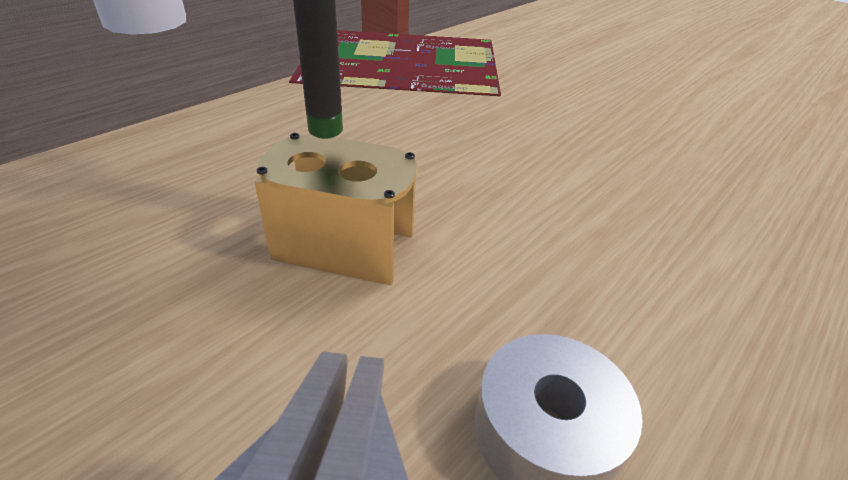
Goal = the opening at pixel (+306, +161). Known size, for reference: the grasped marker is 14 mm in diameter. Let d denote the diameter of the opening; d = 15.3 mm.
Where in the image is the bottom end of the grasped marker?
[325, 131]
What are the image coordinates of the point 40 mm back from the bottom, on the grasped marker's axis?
[317, 31]
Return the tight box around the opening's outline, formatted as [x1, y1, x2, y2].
[287, 151, 326, 171]
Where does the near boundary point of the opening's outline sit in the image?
[307, 171]
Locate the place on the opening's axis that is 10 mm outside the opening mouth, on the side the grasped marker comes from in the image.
[304, 139]
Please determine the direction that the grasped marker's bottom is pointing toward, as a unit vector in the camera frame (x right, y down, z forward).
[-0.06, 0.73, 0.69]
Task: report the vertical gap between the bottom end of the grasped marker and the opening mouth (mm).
8.0 mm
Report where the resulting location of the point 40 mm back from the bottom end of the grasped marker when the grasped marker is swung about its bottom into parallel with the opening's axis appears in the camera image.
[316, 29]
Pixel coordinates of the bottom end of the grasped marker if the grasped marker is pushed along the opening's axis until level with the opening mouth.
[327, 148]
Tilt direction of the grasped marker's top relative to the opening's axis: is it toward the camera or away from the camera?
Toward
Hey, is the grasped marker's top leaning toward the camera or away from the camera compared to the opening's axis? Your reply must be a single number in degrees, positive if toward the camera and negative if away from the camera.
+3
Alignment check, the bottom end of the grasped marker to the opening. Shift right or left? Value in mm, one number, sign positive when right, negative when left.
-8.7
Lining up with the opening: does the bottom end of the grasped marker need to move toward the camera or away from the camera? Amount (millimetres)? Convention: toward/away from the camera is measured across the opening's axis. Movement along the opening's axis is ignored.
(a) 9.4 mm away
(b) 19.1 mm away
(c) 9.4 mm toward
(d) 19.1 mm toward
c
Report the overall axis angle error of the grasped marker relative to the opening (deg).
3 degrees
